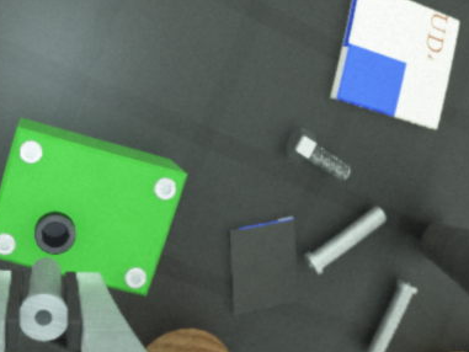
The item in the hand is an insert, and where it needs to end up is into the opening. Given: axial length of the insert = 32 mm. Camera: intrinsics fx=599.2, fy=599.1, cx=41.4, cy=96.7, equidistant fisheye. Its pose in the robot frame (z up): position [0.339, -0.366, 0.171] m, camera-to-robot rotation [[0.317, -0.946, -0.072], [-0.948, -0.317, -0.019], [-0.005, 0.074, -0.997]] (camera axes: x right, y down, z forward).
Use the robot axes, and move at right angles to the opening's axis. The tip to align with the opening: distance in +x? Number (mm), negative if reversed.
0.6

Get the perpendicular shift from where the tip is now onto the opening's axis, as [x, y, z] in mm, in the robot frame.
[0.6, -2.5, 0.0]

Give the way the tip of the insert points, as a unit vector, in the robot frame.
[-0.08, -0.05, -1.00]

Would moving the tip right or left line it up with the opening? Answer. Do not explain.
right

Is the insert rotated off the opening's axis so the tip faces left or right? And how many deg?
right, 1°

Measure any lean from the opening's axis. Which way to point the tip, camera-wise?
Toward the camera.

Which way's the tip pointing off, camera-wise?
Away from the camera.

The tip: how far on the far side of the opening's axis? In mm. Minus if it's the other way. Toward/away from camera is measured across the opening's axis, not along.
-0.3
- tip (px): x=46, y=271
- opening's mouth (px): x=55, y=235
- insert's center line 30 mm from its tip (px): x=43, y=314
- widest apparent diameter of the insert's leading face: 29 px
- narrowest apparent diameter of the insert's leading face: 27 px
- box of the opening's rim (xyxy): [41, 222, 68, 248]
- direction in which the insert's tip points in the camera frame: [0.02, 0.02, 1.00]
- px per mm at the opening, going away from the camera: 3.4
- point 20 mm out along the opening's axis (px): x=56, y=259
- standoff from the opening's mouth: 28.4 mm
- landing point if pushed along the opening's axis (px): x=46, y=235
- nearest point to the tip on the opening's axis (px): x=57, y=272
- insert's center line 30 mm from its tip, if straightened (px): x=46, y=328
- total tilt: 5°
